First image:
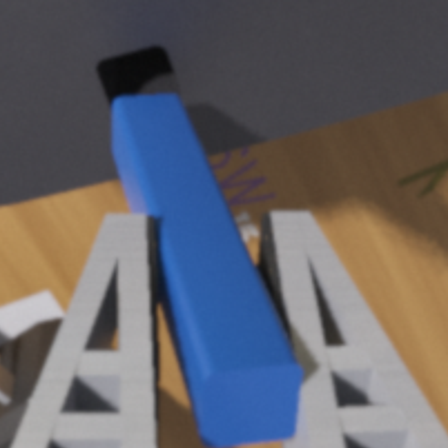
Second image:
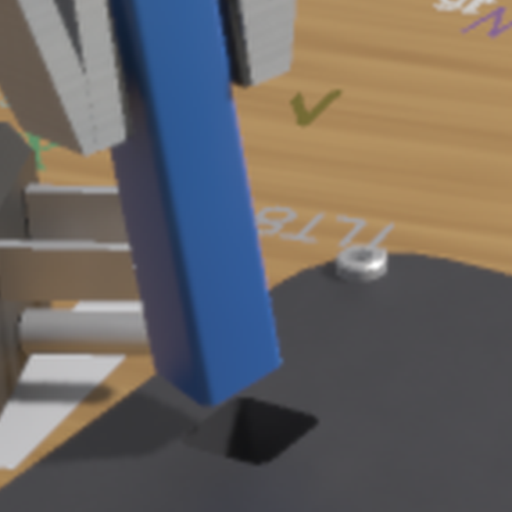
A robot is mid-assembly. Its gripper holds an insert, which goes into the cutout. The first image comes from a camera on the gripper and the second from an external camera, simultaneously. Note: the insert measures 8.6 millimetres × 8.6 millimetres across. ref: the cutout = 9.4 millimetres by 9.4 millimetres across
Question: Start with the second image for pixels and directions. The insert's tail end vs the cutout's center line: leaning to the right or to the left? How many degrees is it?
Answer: 4° left

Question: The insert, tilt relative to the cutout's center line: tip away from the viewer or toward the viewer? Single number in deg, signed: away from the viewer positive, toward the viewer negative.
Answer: 11

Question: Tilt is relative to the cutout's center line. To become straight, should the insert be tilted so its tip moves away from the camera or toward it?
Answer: It should be tilted so its tip moves toward the camera.

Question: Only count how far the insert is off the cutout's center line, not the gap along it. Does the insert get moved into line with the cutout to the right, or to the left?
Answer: right

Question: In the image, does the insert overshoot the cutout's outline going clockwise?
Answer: Yes.

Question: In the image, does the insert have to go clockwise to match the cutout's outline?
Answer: No.

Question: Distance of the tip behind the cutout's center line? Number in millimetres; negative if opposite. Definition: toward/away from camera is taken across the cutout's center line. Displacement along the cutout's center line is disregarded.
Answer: 1.7

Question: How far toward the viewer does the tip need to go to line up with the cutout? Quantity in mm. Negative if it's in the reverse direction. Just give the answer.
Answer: 1.7

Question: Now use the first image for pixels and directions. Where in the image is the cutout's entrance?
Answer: (139, 83)

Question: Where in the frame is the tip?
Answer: (147, 126)

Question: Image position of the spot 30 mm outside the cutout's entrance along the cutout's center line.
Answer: (136, 224)

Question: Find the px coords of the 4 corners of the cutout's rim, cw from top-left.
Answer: (92, 61), (164, 42), (185, 103), (115, 121)

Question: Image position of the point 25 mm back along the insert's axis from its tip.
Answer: (184, 227)

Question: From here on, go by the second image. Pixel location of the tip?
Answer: (217, 364)

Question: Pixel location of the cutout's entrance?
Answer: (250, 430)

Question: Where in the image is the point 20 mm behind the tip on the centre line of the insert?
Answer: (183, 185)

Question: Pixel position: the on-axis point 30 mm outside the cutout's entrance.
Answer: (224, 124)

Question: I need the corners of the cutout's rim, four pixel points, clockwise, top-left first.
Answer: (174, 442), (238, 394), (325, 418), (263, 468)

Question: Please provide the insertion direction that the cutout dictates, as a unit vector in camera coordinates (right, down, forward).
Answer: [0.01, 0.91, 0.42]

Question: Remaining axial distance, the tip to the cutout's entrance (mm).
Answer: 5.9 mm

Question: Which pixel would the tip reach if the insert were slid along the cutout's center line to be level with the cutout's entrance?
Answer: (222, 423)

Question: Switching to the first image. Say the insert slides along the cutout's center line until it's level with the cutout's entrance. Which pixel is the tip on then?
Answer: (147, 101)
